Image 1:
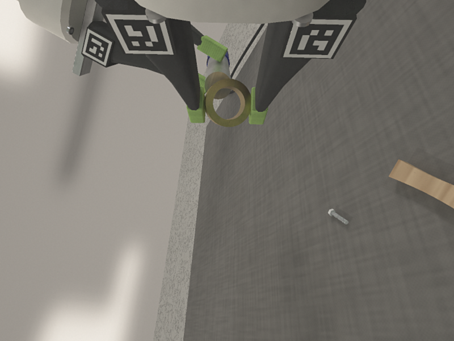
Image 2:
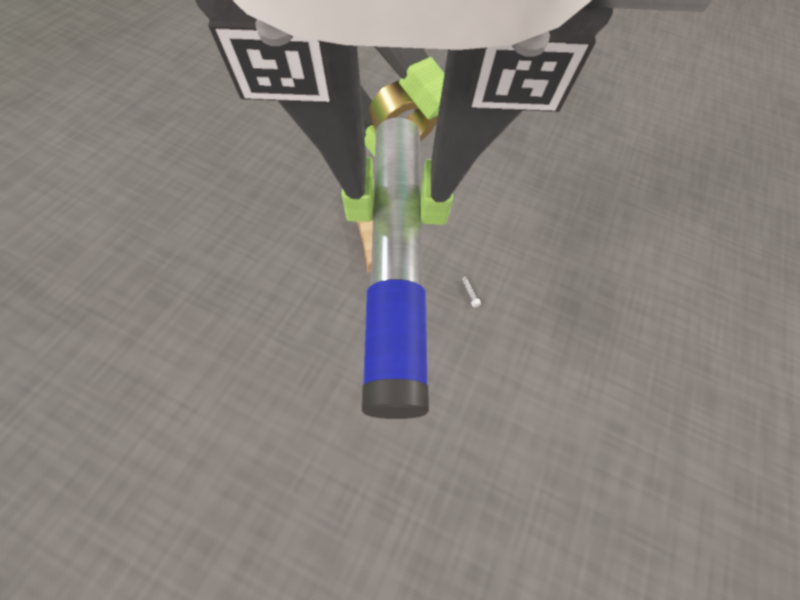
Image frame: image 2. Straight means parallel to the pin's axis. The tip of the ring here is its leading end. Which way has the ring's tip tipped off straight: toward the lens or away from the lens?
Away from the lens, by 3°.
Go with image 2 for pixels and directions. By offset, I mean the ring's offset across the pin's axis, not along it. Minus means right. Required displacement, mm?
4 mm
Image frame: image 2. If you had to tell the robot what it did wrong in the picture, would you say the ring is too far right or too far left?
I'd say it's too far right.
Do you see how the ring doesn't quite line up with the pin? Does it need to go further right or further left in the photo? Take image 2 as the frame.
It needs to go further left.
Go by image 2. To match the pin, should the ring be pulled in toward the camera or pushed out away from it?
Pulled in
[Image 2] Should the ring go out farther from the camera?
No
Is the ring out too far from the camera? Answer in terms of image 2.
Yes
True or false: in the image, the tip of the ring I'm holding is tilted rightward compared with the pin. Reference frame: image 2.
True
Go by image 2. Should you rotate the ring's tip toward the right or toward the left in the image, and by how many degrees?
Toward the left, 22°
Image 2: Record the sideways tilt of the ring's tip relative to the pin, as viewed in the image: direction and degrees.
Right, 22°
